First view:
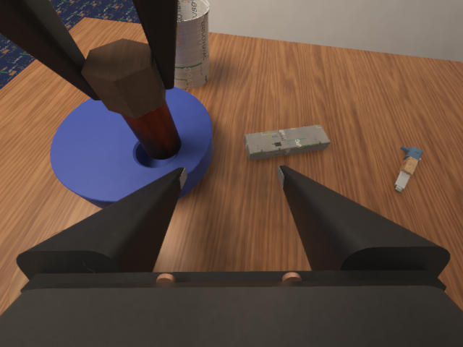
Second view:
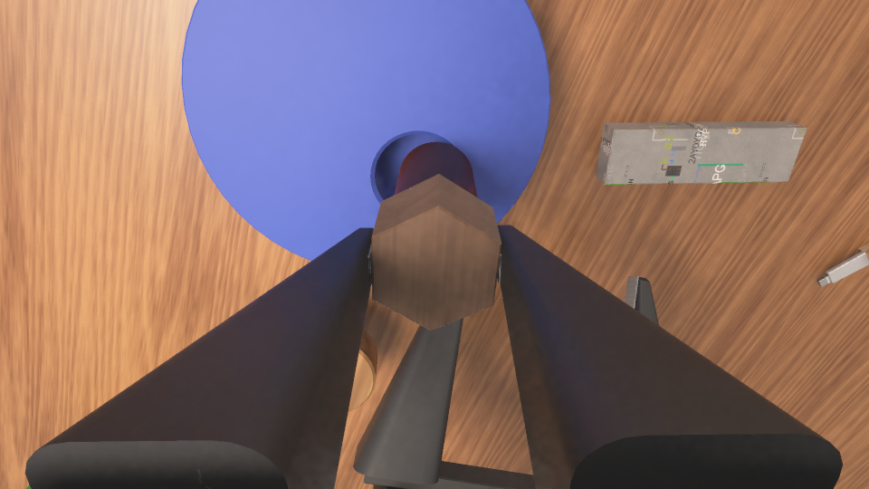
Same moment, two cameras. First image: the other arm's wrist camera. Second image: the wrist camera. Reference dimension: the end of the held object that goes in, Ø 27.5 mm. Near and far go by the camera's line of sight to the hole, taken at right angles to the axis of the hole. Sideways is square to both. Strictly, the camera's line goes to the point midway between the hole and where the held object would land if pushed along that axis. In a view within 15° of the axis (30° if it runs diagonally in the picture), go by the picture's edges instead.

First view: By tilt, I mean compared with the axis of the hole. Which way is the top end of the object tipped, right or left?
It's tipped left.
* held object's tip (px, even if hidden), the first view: [164, 146]
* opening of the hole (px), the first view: [156, 149]
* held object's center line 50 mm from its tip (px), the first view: [136, 92]
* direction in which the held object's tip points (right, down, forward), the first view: [0.01, 0.49, 0.87]
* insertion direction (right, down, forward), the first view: [-0.04, 0.50, 0.87]
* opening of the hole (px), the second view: [418, 178]
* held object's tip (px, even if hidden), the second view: [436, 176]
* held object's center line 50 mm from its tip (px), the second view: [435, 237]
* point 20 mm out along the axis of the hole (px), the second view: [419, 198]
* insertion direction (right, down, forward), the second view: [-0.04, -0.46, 0.89]
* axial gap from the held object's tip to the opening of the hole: 0.8 mm
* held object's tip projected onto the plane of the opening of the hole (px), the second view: [436, 176]
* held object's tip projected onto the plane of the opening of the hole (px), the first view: [164, 147]
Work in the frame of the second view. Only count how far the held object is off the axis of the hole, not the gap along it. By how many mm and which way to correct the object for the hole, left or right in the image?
6.6 mm left
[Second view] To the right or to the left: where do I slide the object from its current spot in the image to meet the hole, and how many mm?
To the left, 6.6 mm
